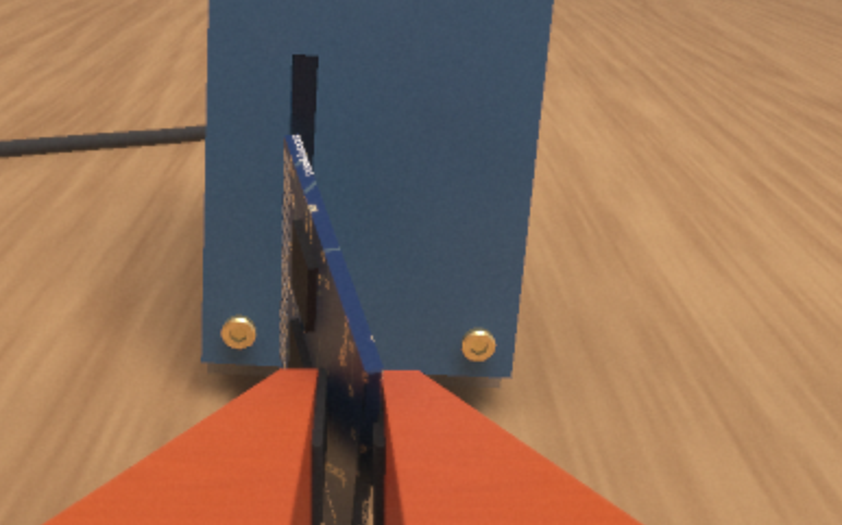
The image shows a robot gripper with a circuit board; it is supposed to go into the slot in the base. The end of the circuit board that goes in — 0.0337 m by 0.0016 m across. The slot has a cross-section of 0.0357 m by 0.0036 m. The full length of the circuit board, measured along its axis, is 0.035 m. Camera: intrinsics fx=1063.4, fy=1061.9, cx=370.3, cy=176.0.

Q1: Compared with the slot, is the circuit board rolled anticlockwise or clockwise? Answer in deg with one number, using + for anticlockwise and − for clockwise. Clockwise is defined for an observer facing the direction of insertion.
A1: +3
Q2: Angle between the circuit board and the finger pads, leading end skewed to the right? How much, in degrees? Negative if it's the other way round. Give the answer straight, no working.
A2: -14
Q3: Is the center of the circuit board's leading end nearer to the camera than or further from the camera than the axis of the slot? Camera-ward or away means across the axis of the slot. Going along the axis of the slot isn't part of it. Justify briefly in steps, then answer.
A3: Leading end at (288, 253), slot at (299, 180)
Gap along the axis ≈ 25.9 mm
Pushed straight in, it lands at (299, 187)
Its miss has a component of 6.2 px further from the camera
Scale that way ≈ 6.81 px/mm
Offset = 6.2 / 6.81 = 0.9 mm
Answer: Further
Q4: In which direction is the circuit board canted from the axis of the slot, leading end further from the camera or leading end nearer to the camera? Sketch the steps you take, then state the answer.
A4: Leading end at (288, 253)
30 mm back along its center line: (349, 455)
If it were straight, that would be at (267, 371)
The difference has a component of 84.8 px further from the camera
At about 9.66 px/mm, that's 84.8 / 9.66 = 8.8 mm
Its back end leans asin(8.8 / 30) = 17° that way, so its leading end points nearer to the camera
Answer: Nearer
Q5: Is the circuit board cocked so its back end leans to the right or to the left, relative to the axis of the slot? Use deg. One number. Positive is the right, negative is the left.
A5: +17
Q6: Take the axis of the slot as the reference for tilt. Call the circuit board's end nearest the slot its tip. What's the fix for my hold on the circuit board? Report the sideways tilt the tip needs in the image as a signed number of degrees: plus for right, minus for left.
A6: 17°
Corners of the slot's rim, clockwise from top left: (292, 54), (318, 55), (306, 299), (281, 297)
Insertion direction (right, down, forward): [-0.01, -0.29, 0.96]
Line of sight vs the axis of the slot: 17°
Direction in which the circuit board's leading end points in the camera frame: [-0.25, -0.59, 0.77]
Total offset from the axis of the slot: 0.9 mm
